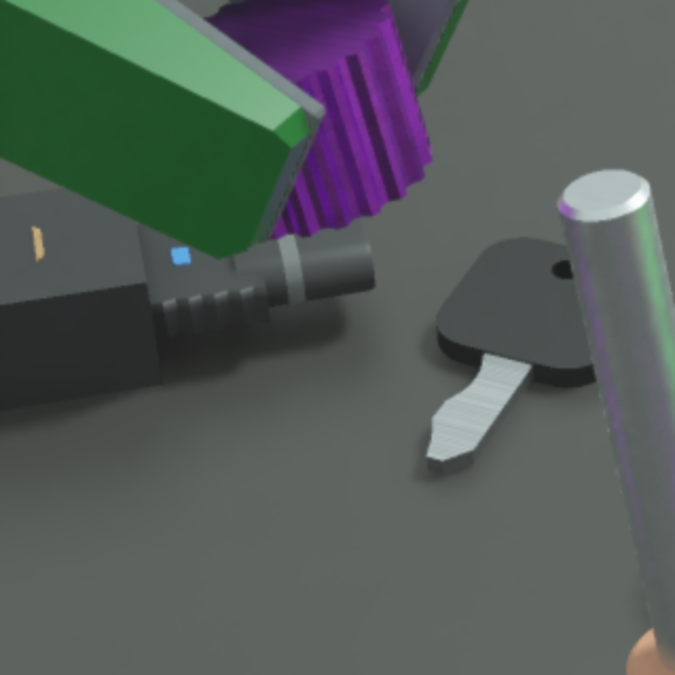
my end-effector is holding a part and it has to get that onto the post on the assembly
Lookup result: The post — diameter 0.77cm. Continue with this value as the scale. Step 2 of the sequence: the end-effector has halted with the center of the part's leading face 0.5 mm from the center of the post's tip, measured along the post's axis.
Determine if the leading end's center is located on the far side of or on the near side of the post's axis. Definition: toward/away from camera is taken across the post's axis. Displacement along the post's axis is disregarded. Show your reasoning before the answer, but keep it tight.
Leading end at (321,178), post at (602,190)
Gap along the axis ≈ 0.5 mm
Pushed straight on, it lands at (323,184)
Its miss has a component of 69.3 px to the far side
Scale that way ≈ 5.77 px/mm
Offset = 69.3 / 5.77 = 12.0 mm
=> Far side

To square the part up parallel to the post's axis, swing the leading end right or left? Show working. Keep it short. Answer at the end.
Leading end at (321,178)
10 mm back along its center line: (288,74)
If it were straight, that would be at (293,74)
The difference has a component of 4.7 px left
At about 12.41 px/mm, that's 4.7 / 12.41 = 0.4 mm
Its tail end leans asin(0.4 / 10) = 2° that way, so its leading end points right
=> Left

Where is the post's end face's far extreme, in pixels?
(596,171)

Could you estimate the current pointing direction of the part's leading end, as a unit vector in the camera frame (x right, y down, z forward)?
[0.16, 0.83, 0.53]

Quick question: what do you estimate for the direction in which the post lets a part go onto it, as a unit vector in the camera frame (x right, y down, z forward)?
[0.13, 0.84, 0.53]

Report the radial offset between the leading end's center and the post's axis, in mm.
25.1 mm
